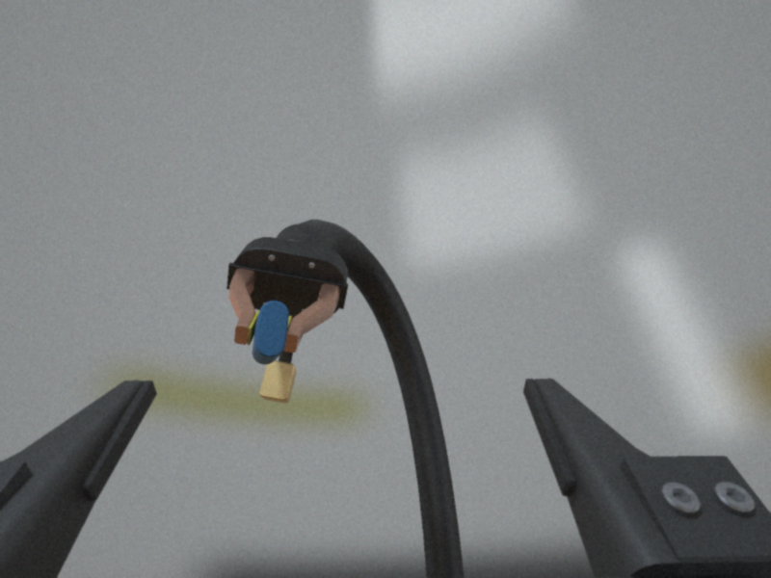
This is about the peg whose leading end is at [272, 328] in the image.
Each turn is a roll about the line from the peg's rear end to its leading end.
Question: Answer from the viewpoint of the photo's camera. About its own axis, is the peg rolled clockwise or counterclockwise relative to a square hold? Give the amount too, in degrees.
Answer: counterclockwise, 4°

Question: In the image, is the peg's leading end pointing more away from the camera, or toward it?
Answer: toward
